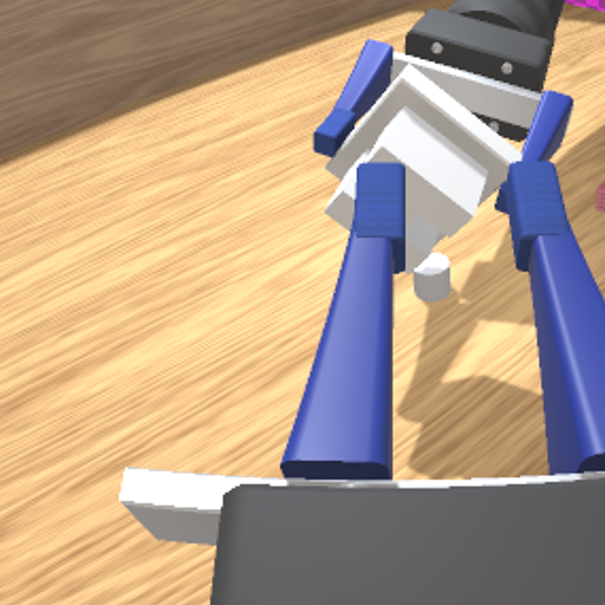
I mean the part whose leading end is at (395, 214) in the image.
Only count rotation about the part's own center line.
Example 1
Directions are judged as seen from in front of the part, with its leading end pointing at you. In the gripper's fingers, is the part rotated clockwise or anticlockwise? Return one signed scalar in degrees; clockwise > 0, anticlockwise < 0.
28
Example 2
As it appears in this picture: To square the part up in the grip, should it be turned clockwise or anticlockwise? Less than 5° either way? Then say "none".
anticlockwise
